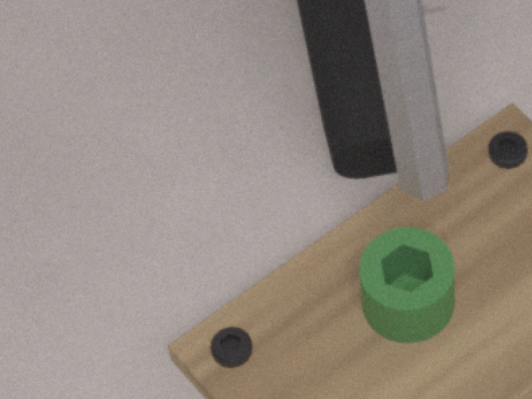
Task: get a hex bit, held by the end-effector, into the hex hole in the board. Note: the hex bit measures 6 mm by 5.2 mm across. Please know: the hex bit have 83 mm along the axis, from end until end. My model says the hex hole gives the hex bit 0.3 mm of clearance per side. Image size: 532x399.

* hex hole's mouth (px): (407, 268)
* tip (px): (425, 180)
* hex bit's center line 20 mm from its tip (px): (406, 73)
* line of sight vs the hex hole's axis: 30 deg
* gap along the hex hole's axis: 16.0 mm
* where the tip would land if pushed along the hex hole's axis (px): (426, 252)
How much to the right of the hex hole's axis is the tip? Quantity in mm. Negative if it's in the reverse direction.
+2.4
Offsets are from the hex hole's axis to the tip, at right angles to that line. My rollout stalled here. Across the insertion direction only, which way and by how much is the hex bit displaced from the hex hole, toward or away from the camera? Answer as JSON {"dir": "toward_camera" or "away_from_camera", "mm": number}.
{"dir": "away_from_camera", "mm": 2.1}
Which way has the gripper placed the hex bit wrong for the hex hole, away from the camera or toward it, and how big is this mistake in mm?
Away from the camera, 2.1 mm.
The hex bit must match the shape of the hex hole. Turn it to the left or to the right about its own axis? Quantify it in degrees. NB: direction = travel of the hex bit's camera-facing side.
13 deg right
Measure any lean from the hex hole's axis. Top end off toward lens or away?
away
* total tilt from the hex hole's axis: 6 deg
